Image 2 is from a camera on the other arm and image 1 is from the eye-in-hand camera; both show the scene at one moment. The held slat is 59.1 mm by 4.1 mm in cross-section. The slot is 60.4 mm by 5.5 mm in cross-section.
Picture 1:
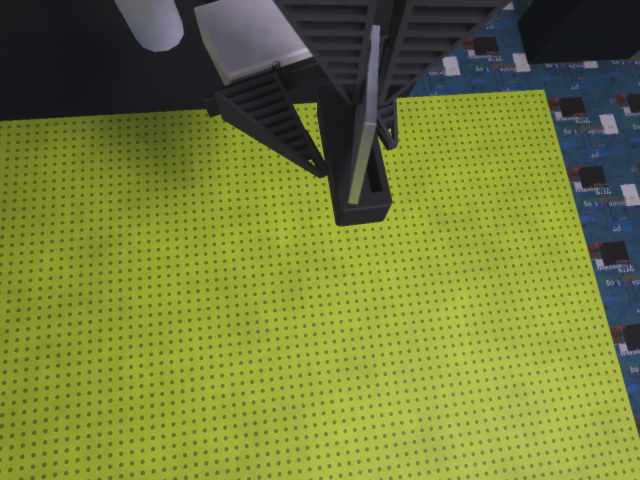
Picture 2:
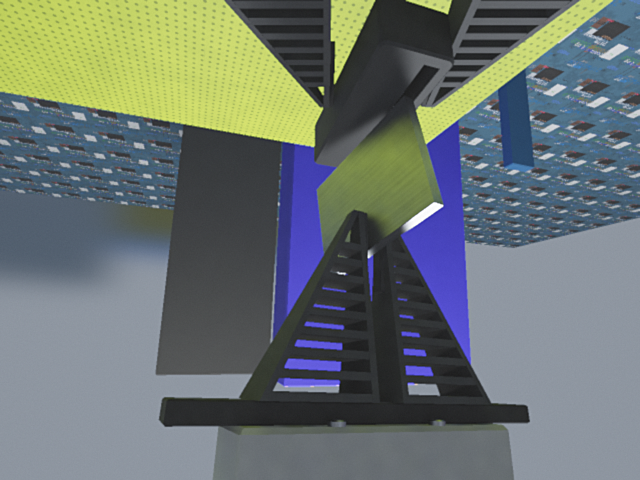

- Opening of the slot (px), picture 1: (365, 138)
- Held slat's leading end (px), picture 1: (356, 154)
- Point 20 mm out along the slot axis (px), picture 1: (371, 111)
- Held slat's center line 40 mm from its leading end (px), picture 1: (371, 80)
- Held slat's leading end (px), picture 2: (358, 149)
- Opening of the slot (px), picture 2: (388, 123)
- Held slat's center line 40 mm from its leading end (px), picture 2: (374, 236)
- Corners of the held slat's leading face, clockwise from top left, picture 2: (404, 94), (413, 99), (324, 191), (316, 189)
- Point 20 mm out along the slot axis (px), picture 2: (391, 169)
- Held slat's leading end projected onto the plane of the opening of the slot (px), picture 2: (358, 137)
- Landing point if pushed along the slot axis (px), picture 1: (354, 160)
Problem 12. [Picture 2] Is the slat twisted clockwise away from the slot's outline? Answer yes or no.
Yes
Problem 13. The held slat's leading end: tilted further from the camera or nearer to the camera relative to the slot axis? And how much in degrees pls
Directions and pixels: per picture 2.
Further, 8 degrees
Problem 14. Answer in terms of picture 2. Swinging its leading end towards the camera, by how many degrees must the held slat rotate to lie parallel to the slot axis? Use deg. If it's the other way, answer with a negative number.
8
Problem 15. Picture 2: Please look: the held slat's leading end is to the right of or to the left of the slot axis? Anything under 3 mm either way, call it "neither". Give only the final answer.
Left
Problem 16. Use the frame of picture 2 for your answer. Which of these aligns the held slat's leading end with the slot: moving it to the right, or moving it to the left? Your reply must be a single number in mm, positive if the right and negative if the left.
12.0
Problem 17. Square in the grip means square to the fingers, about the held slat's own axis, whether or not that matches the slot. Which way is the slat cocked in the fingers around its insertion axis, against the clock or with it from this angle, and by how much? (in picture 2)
With the clock, 6°
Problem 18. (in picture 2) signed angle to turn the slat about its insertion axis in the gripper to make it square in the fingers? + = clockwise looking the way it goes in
-6°
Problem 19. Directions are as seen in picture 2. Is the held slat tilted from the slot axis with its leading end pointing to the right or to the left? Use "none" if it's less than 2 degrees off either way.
Left
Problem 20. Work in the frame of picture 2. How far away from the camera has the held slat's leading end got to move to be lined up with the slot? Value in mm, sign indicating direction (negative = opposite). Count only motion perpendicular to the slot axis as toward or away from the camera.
-7.8
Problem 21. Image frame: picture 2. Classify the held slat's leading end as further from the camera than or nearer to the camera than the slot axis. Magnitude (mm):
Further, 7.8 mm
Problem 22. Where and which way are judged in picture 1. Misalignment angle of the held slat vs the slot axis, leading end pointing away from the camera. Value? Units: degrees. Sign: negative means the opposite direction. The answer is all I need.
-11
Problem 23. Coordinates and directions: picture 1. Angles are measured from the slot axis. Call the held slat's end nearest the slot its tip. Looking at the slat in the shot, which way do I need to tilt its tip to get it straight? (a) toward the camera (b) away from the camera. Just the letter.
b
